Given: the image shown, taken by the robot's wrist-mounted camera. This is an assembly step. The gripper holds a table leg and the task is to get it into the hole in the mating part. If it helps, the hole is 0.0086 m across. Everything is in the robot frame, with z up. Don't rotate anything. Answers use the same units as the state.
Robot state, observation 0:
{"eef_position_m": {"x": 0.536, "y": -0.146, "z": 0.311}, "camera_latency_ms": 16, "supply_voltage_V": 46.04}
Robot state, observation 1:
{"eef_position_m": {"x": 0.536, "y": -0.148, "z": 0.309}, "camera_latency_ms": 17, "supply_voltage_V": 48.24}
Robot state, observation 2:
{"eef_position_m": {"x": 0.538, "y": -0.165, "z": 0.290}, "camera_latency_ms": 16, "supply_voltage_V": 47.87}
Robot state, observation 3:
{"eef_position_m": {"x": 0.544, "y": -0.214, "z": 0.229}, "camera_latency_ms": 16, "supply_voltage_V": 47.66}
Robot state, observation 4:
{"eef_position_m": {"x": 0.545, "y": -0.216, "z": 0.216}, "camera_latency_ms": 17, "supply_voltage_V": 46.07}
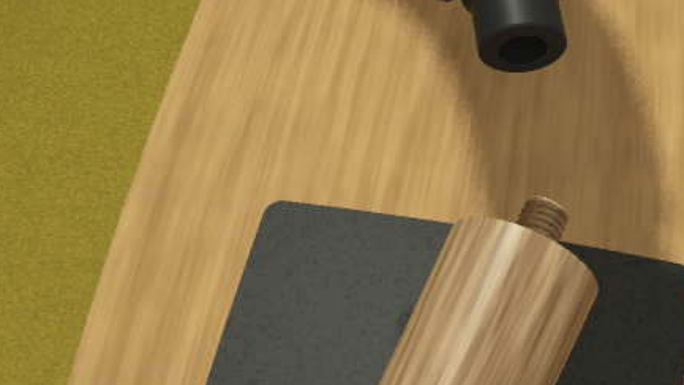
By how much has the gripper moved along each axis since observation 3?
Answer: {"x": 0.001, "y": -0.002, "z": -0.013}
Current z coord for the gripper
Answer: 0.216 m
